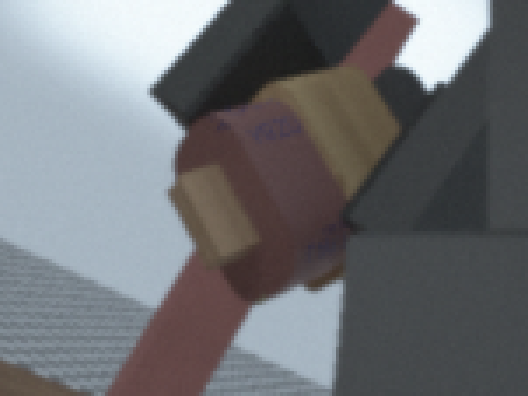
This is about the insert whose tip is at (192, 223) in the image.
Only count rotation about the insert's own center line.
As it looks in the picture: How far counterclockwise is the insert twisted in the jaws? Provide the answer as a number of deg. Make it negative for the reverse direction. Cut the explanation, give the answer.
-32
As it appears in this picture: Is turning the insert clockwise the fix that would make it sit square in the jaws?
no
